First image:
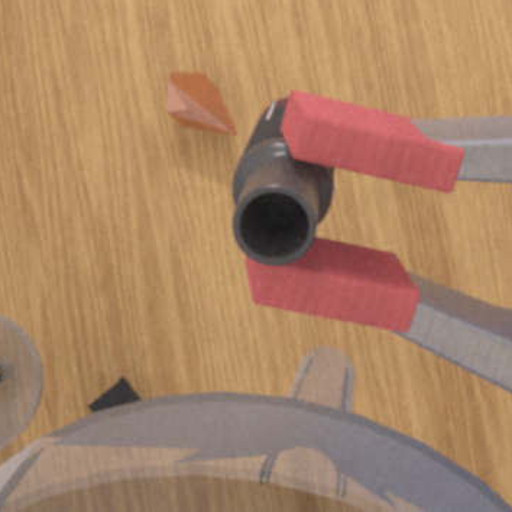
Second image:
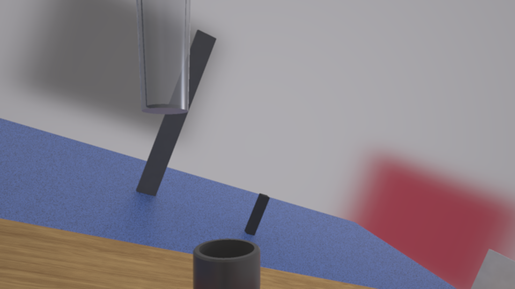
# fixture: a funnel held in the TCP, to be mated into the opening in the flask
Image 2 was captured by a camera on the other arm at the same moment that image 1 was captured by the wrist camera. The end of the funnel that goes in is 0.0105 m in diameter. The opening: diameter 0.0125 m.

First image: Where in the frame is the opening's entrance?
(274, 226)
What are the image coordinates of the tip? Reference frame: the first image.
(326, 372)
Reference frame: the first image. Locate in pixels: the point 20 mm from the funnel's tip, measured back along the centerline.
(311, 444)
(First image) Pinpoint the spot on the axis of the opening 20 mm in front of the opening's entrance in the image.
(265, 264)
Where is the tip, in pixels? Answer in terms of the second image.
(165, 111)
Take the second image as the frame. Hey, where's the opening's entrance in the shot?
(226, 248)
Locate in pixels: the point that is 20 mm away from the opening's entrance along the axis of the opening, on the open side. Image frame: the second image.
(226, 159)
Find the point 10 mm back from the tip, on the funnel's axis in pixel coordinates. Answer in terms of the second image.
(164, 58)
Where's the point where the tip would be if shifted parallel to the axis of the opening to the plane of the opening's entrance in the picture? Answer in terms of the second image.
(166, 270)
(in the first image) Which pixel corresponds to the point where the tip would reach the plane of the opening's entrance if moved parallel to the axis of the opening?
(329, 297)
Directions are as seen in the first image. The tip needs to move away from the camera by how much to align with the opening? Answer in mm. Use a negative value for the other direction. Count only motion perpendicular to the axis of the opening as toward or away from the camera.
-12
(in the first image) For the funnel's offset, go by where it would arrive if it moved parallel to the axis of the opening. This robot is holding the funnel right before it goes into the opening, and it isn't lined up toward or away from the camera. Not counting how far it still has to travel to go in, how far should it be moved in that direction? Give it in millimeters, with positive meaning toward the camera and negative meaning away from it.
+12 mm
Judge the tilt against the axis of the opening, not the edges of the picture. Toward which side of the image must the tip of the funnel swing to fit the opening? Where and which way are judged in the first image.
Left
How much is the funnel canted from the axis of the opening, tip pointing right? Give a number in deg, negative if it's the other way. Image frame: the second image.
1
